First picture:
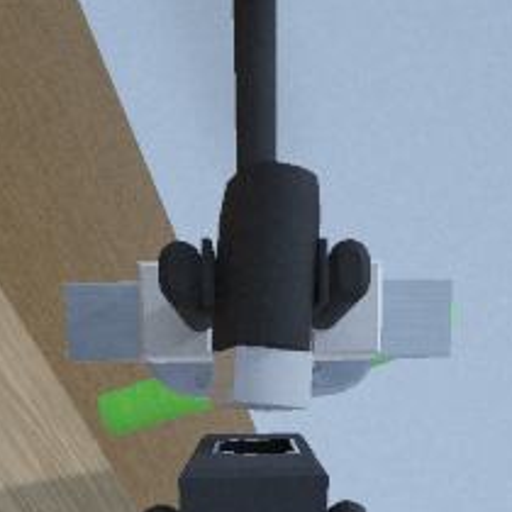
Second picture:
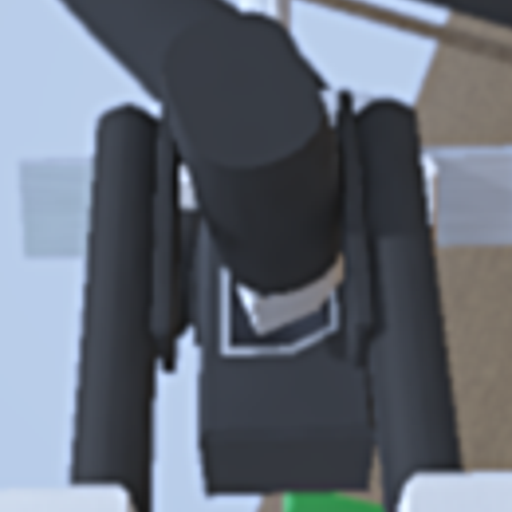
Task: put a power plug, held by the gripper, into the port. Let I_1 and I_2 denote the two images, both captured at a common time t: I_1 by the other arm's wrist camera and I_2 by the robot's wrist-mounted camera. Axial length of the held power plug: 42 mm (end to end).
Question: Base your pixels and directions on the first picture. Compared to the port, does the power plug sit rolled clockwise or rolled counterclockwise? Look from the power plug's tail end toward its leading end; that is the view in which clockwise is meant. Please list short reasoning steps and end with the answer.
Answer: Across its leading end, its midline runs from (220, 403) to (287, 410)
Matched to the port, that would run from (219, 404) to (290, 410)
So it's rolled about 20° counterclockwise
Answer: counterclockwise
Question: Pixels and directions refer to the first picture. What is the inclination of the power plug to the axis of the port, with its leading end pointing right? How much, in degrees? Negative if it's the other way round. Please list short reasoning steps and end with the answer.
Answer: Leading end at (254, 407)
30 mm back along its center line: (266, 248)
If it were straight, that would be at (251, 243)
The difference has a component of 15.6 px right
At about 5.31 px/mm, that's 15.6 / 5.31 = 2.9 mm
Its tail end leans asin(2.9 / 30) = 6° that way, so its leading end points left
Answer: -6
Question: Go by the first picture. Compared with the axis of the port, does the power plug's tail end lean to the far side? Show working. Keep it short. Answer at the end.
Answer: If it were straight, the power plug would be seen about 86° from end-on
It's seen about 93° from end-on
Its tail end leans 93 - 86 = 7° to the far side, so its leading end points to the near side
Answer: yes
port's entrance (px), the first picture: (255, 446)
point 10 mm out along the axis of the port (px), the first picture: (254, 395)
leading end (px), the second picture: (278, 252)
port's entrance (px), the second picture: (278, 282)
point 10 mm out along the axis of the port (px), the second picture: (278, 243)
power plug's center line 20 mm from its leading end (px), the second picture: (262, 183)
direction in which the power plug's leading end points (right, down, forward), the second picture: [0.09, 0.51, 0.85]
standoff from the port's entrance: 7.7 mm
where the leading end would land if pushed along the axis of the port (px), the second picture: (278, 281)
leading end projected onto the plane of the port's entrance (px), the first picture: (255, 446)
